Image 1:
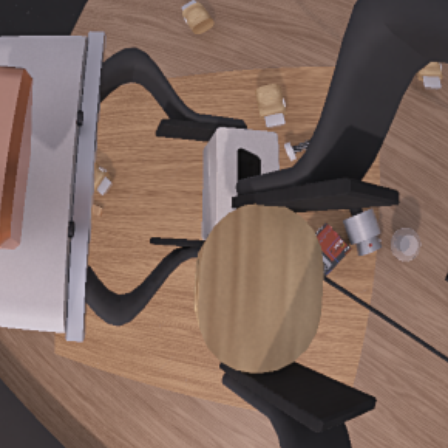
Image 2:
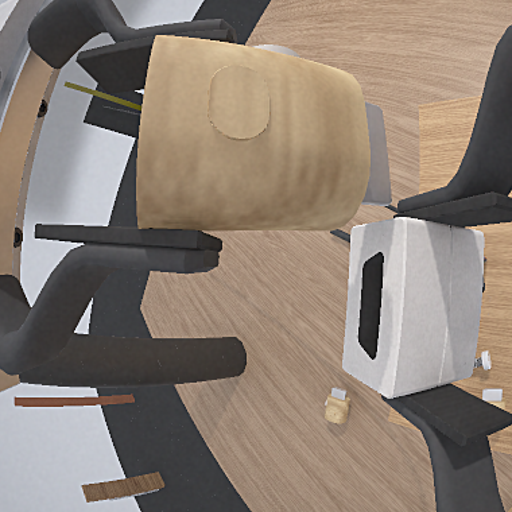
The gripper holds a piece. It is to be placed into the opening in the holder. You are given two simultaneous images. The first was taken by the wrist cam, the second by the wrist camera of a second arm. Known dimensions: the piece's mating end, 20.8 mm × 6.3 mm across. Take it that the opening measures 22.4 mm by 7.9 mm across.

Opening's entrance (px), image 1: (249, 184)
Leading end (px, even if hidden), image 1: (231, 283)
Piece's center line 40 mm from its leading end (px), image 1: (260, 288)
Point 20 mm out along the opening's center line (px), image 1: (272, 172)
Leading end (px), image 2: (377, 157)
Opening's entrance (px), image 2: (370, 305)
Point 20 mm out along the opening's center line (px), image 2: (278, 305)
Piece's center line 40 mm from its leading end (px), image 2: (163, 131)
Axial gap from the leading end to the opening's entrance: 2.9 mm
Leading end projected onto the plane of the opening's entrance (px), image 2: (389, 160)
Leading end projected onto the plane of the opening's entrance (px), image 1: (228, 281)
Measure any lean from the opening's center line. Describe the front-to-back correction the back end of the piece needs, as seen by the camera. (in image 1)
Leaning away from the camera
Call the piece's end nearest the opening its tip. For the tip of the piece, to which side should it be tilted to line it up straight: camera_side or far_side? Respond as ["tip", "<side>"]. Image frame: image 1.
["tip", "camera_side"]
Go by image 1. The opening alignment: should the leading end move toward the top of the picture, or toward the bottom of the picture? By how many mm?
Up, 29.1 mm
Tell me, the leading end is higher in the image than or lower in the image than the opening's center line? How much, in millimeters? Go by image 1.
Lower, 29.1 mm
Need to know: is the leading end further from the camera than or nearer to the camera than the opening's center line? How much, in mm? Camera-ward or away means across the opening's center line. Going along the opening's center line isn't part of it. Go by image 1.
Nearer, 8.4 mm
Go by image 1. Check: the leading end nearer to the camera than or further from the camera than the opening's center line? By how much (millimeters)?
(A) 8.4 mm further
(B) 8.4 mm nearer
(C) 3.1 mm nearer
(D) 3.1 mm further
B
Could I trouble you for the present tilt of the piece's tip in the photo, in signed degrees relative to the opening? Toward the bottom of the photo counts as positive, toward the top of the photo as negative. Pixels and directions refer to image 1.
+6°
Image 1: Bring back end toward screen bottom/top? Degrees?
Toward screen bottom, 6°
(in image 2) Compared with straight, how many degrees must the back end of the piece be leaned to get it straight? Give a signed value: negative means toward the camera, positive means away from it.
+8°
